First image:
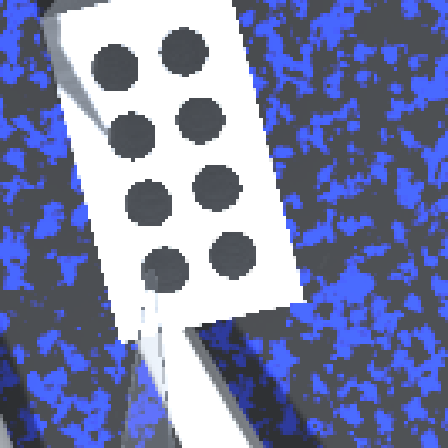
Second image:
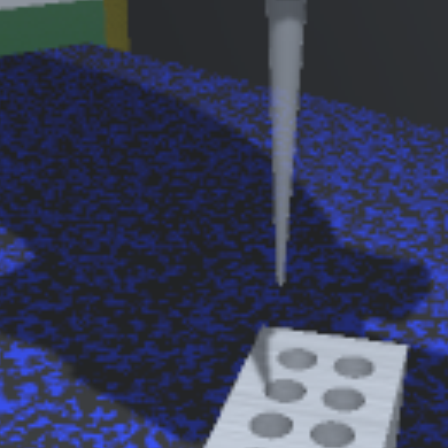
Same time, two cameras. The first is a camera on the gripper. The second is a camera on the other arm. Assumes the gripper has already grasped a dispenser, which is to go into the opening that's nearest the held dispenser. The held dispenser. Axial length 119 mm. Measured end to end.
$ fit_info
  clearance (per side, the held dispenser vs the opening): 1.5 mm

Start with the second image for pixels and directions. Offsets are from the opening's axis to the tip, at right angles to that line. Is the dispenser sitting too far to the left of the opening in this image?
No
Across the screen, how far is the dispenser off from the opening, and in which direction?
1.1 mm to the right
